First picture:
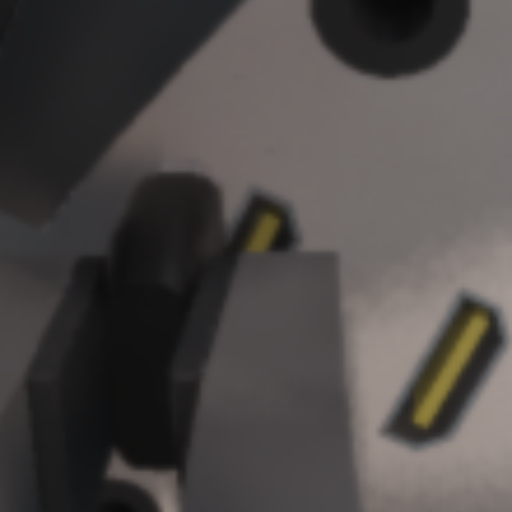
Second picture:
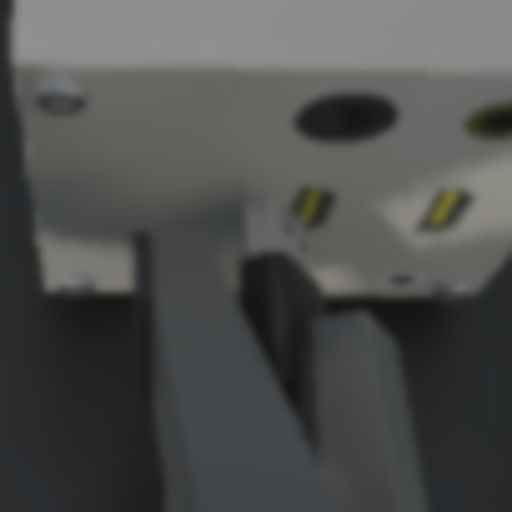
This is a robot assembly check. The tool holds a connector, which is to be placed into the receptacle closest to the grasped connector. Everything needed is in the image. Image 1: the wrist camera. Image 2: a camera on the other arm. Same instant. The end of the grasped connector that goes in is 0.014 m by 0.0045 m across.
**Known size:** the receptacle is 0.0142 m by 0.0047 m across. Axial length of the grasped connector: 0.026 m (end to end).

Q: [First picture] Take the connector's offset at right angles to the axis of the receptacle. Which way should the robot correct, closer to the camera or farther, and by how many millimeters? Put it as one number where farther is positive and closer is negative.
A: +2.7 mm

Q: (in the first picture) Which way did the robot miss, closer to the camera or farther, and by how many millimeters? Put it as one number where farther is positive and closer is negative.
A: -2.7 mm

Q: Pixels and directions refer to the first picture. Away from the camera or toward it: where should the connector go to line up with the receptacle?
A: Away from it

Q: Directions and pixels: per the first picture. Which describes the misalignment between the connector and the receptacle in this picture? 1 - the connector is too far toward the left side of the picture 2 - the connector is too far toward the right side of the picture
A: 1

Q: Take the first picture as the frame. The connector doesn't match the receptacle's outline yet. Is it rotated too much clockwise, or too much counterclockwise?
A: It's rotated too much counterclockwise.

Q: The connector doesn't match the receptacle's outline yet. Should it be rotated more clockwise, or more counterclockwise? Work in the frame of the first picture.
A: It should be rotated more clockwise.

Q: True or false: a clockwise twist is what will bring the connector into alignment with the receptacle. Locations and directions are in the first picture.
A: True
